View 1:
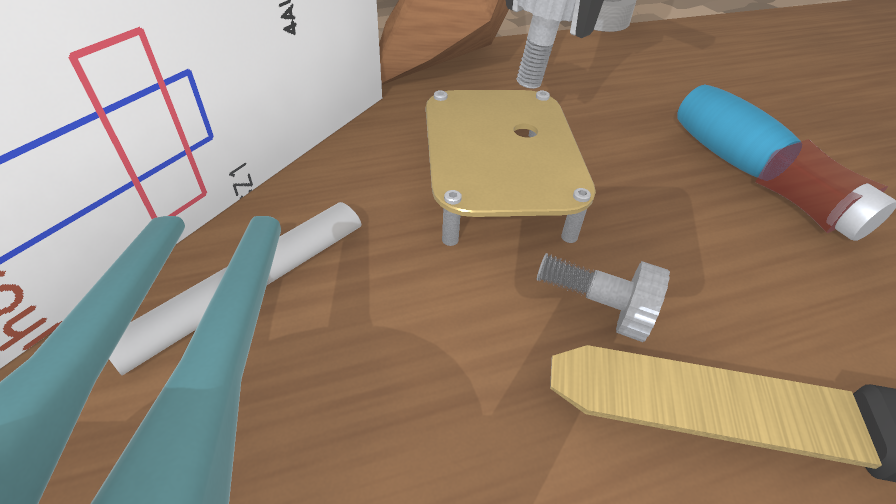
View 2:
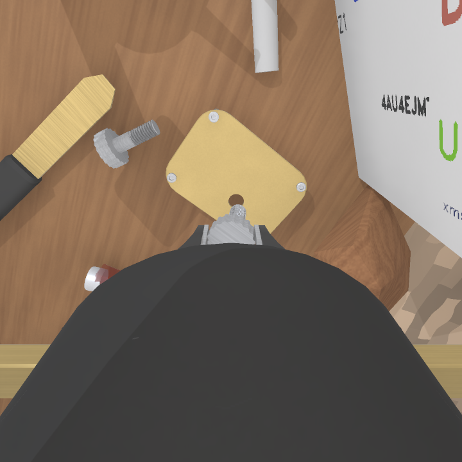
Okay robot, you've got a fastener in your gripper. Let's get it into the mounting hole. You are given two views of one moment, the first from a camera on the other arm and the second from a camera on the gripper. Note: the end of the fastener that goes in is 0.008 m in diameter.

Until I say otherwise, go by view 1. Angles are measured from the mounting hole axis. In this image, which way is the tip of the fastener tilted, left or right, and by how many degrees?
Left, 6 degrees
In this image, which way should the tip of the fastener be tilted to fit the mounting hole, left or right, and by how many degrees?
Right, 6 degrees
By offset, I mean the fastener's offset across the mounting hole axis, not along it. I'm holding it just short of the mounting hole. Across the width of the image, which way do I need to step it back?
To the right.
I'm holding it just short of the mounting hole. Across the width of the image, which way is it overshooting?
To the left.
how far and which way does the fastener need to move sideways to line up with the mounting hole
1.6 mm right
